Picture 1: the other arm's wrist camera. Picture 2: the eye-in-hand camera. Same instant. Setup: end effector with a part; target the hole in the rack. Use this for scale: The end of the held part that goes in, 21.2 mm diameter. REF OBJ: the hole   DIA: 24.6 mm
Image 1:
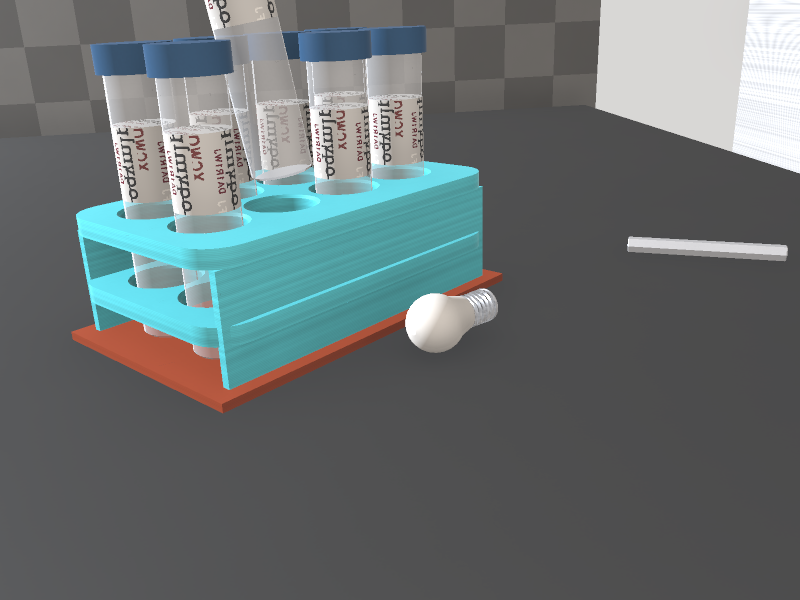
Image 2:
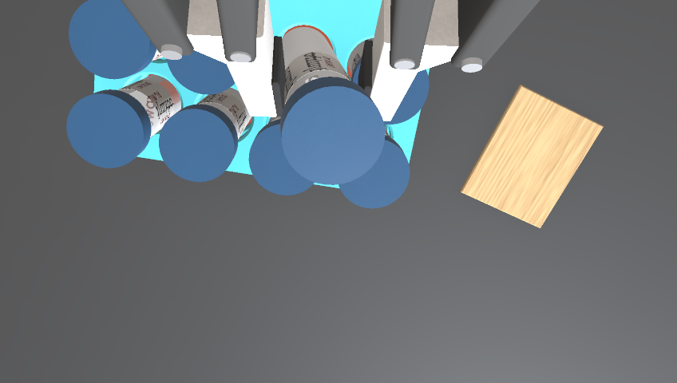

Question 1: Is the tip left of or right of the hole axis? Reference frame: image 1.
right
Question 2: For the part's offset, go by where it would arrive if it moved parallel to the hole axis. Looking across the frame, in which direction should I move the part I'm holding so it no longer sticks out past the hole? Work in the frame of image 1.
To the left.
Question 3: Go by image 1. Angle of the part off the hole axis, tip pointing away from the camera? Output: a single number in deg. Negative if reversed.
0.3
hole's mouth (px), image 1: (281, 203)
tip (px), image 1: (282, 172)
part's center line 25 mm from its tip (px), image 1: (264, 98)
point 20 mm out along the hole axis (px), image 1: (276, 145)
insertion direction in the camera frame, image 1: [0.04, 0.93, 0.36]
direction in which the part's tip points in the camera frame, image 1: [0.19, 0.91, 0.37]
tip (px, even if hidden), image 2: (303, 53)
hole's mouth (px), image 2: (304, 55)
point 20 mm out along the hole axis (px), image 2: (302, 60)
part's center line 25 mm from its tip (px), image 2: (308, 68)
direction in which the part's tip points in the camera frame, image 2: [-0.13, -0.42, 0.90]
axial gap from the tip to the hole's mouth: 10.9 mm
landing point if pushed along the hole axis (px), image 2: (304, 51)
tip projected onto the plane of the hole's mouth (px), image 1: (285, 203)
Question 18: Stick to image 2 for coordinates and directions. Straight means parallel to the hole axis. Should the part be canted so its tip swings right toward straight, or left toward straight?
Right
